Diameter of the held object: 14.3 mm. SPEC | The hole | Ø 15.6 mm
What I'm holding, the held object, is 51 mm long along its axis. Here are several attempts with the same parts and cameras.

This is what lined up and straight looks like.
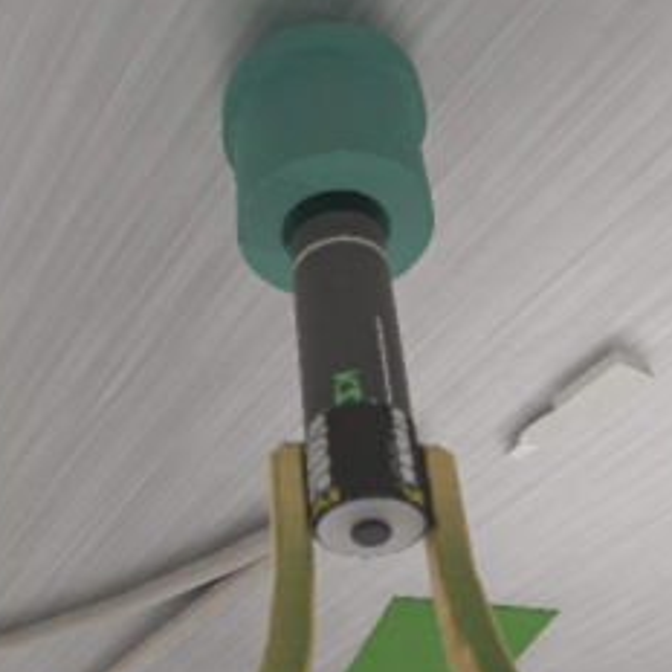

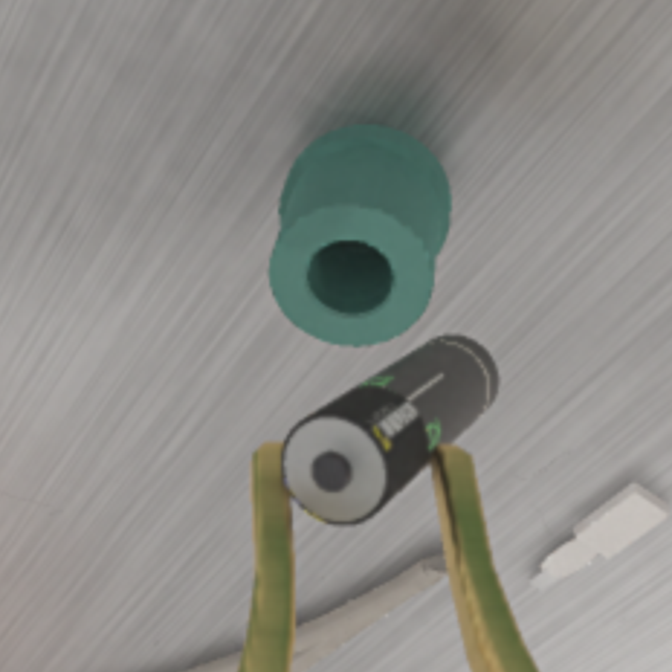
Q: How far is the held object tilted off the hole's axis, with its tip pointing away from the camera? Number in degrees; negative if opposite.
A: 19.9
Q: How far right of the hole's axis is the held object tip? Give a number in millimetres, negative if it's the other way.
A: 19.5

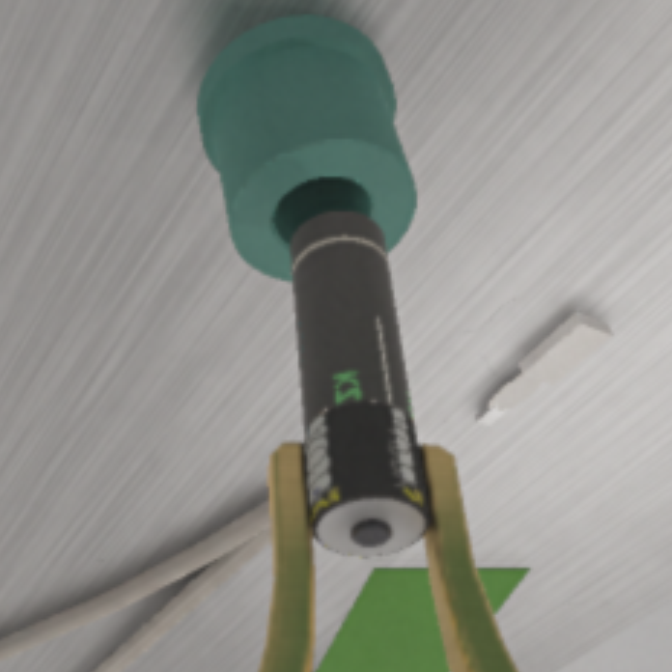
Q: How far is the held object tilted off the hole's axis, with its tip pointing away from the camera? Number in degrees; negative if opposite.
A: 1.9
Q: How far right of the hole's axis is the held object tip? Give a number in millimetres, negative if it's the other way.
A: 0.9

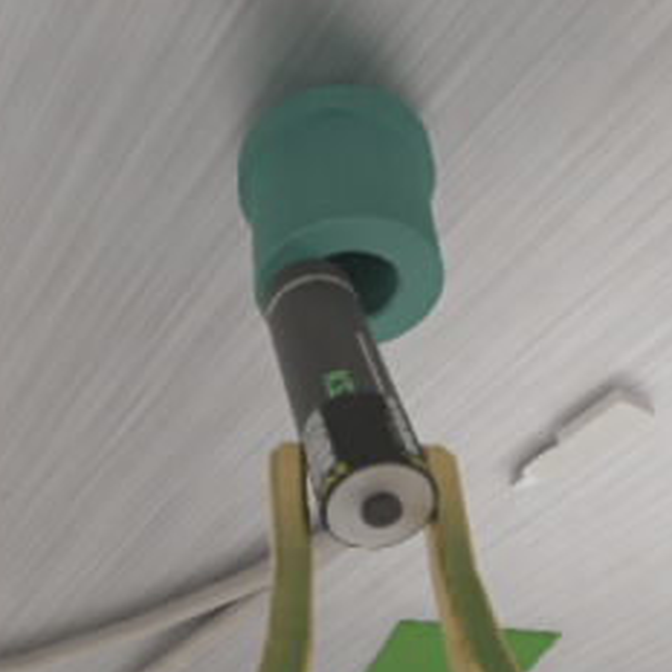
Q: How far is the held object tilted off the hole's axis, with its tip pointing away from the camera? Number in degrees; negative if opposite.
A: 14.6
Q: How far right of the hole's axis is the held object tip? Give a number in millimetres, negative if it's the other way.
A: -6.7

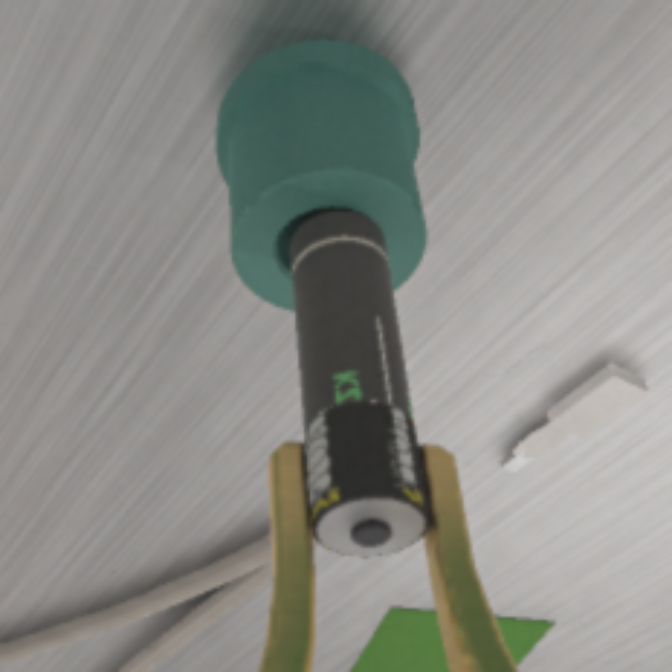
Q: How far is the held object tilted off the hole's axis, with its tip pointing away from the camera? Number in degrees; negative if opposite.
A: -0.3
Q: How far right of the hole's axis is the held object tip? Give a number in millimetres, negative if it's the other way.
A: 1.4

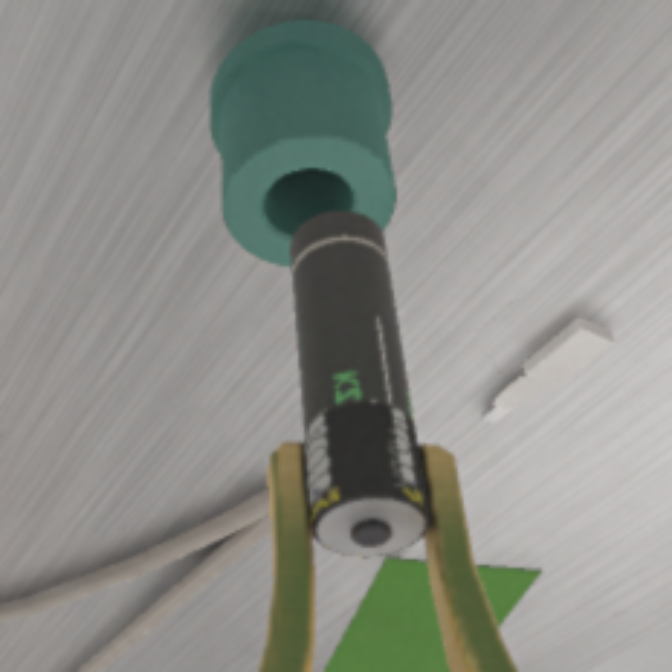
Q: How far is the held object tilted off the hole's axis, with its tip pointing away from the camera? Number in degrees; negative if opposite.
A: 0.0
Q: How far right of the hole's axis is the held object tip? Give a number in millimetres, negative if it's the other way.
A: 3.8

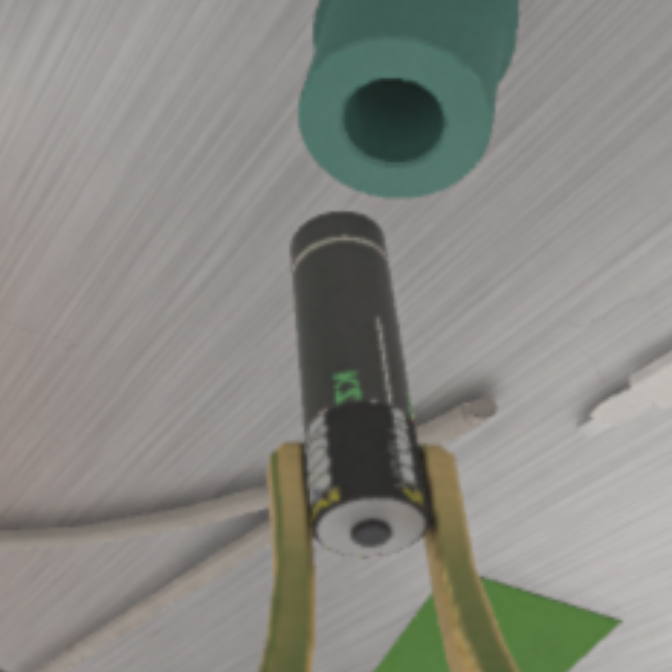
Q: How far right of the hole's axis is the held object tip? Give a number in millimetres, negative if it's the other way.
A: -3.9

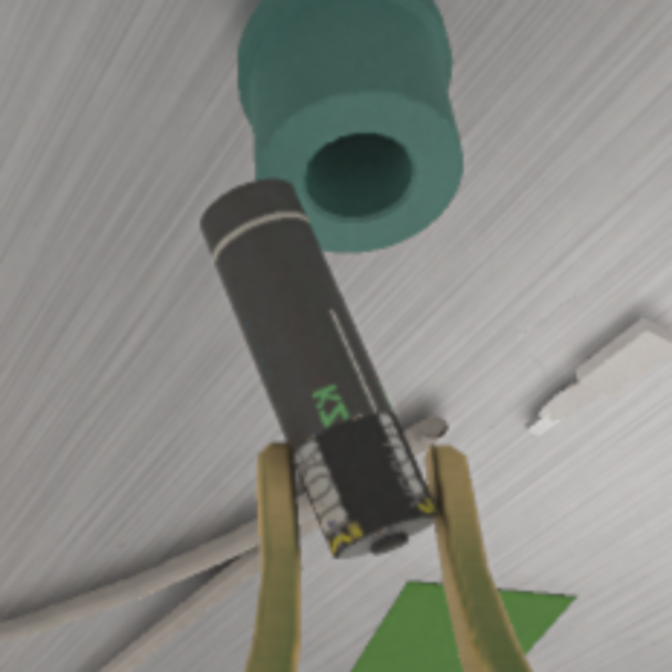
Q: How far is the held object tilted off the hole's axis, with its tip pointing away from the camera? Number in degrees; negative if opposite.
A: -21.5
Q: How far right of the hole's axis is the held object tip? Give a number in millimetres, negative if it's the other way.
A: -16.2
